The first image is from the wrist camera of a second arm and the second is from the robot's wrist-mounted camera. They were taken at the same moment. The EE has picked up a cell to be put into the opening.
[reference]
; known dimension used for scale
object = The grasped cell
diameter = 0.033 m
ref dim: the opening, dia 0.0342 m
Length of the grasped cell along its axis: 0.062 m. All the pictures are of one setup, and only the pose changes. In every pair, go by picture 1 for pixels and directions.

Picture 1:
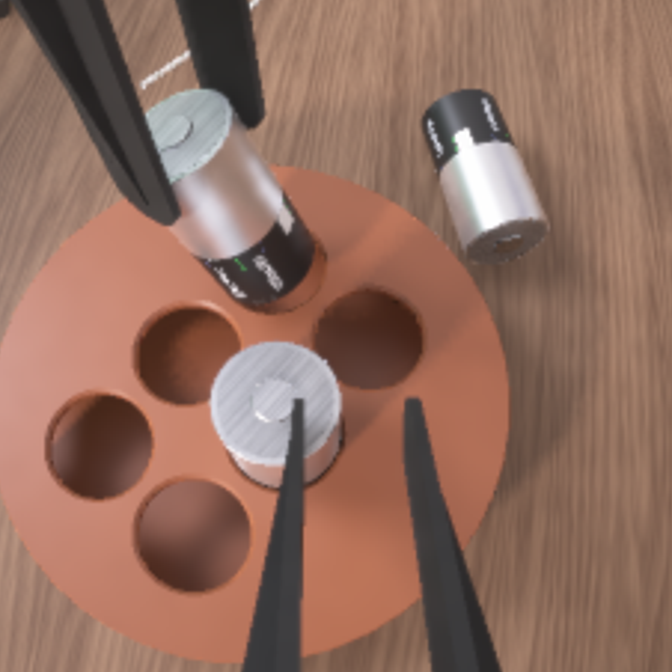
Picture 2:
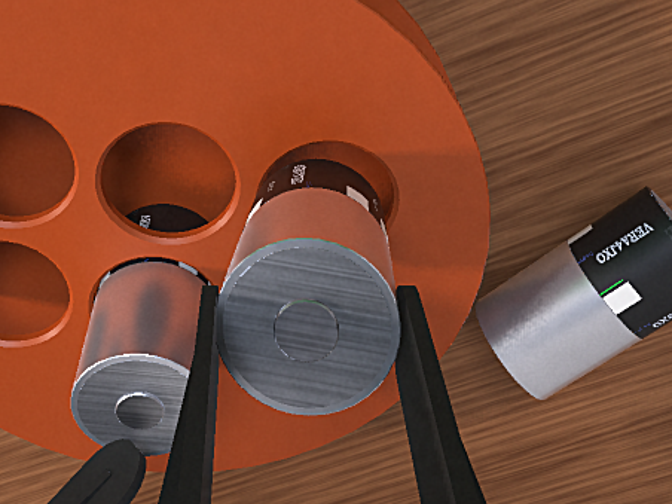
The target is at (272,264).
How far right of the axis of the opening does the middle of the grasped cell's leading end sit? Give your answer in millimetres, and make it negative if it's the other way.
-1.7
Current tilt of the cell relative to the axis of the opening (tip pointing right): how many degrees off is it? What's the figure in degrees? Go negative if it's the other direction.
17
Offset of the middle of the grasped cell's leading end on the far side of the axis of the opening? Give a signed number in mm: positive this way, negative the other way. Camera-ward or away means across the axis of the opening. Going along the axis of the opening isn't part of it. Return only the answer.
-2.6
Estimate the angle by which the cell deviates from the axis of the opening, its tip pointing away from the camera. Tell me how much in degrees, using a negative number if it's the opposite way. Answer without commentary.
-9
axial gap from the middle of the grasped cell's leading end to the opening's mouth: 8.3 mm

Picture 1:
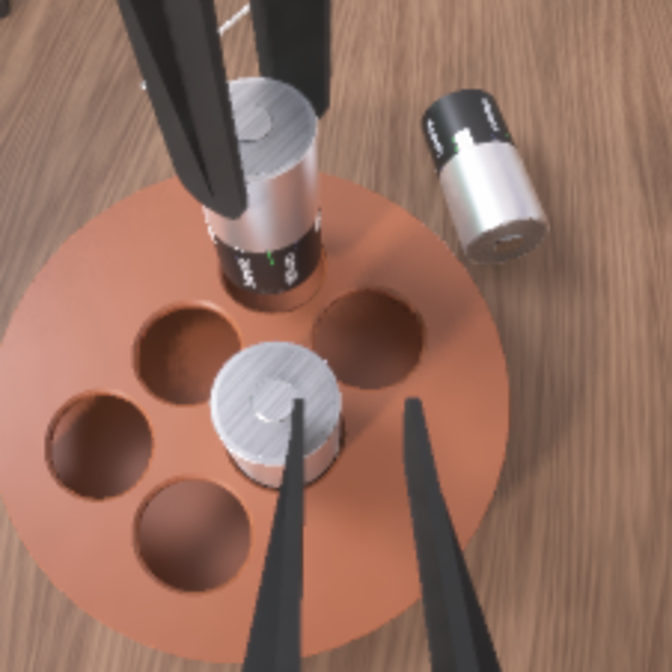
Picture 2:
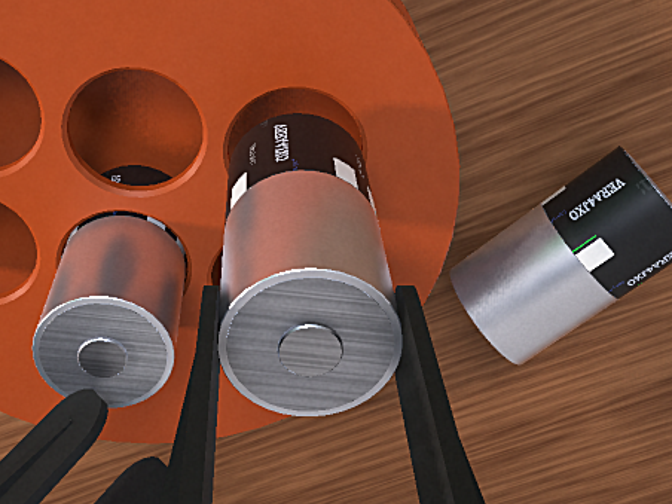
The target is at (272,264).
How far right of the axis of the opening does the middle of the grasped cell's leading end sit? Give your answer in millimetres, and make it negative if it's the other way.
0.0
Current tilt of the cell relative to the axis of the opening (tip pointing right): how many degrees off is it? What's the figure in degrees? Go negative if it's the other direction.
0
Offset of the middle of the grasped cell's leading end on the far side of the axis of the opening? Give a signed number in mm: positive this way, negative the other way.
0.0
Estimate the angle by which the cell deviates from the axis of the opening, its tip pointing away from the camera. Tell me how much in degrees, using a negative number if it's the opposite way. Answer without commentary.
0
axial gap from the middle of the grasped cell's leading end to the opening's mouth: 10.7 mm

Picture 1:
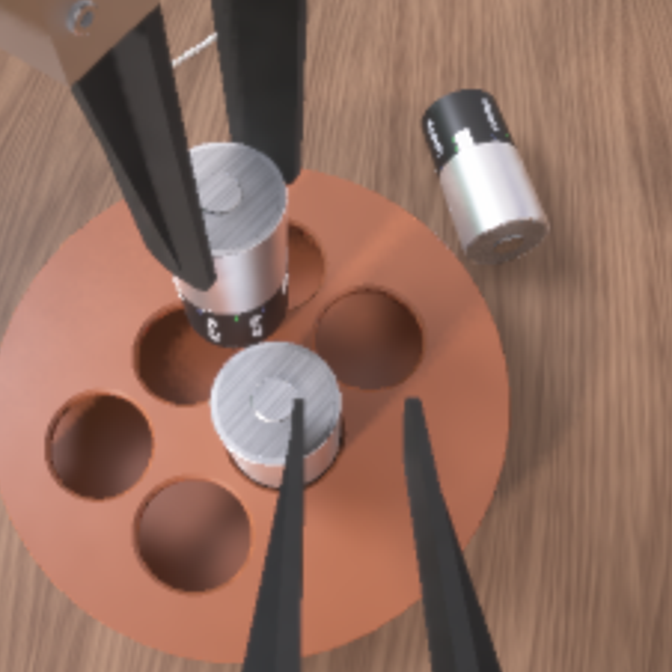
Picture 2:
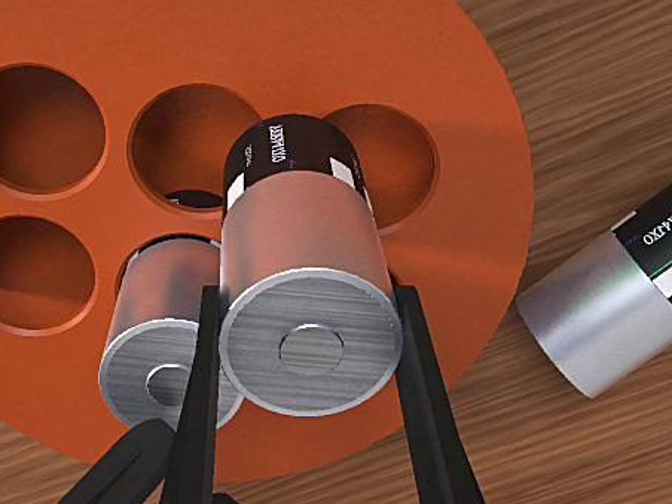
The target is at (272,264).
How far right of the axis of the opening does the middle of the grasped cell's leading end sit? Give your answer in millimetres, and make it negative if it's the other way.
-14.1
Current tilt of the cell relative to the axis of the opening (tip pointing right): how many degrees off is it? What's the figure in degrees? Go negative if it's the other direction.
-3
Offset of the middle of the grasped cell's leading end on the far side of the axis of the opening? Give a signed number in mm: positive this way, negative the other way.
-11.6
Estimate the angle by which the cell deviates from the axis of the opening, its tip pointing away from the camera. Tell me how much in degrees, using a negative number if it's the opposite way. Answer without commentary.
1
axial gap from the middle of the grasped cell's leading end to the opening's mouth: 3.5 mm
